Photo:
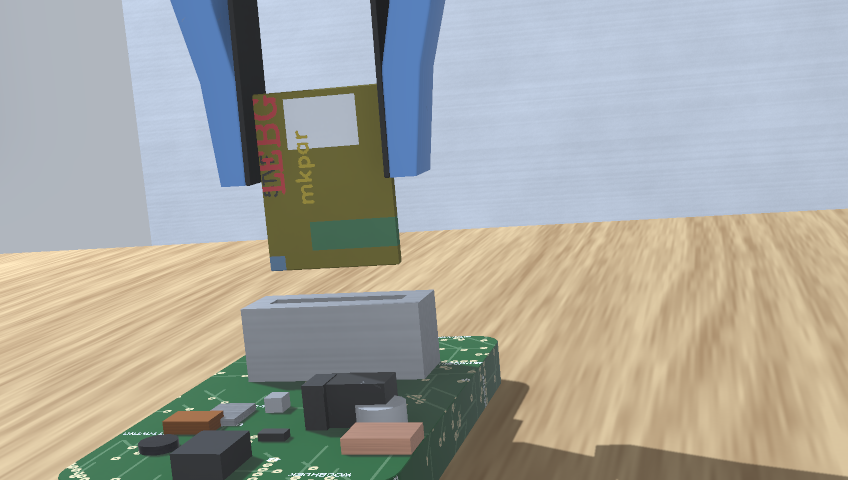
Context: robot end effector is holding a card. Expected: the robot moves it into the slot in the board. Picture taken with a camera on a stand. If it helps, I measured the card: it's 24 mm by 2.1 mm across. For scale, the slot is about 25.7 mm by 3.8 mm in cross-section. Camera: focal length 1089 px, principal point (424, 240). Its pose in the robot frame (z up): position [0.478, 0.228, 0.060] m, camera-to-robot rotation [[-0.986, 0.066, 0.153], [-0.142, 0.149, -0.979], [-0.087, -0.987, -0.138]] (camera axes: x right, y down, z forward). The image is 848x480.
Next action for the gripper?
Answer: Turn the card 3° clockwise, as seen from its upper end. Move the card 4.1 mm away from the viewer. Then guide it straight in.

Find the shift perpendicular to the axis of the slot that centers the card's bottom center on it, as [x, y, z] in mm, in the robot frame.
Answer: [1.2, -4.0, 0.0]

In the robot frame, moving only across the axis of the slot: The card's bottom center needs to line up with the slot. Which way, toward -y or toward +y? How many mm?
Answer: 4.0 mm -y

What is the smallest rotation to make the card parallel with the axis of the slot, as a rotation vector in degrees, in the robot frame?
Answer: [0, 0, 0]

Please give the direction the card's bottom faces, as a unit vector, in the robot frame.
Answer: [0.00, 0.00, -1.00]

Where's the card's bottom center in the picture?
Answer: (336, 267)

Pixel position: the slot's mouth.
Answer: (337, 299)

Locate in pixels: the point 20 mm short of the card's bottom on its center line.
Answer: (324, 156)

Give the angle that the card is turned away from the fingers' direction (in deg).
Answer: 1

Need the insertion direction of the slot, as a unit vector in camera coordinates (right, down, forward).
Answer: [0.09, 0.99, 0.14]

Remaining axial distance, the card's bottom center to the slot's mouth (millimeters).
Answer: 6.7 mm

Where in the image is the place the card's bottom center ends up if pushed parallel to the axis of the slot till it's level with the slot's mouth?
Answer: (339, 303)

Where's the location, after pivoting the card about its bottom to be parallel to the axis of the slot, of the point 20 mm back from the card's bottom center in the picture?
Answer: (324, 156)
